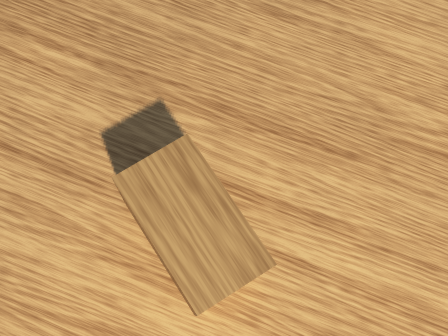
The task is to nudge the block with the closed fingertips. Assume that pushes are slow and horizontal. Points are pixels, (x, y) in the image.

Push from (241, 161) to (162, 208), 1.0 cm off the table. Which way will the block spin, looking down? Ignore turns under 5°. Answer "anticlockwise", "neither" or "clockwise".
anticlockwise
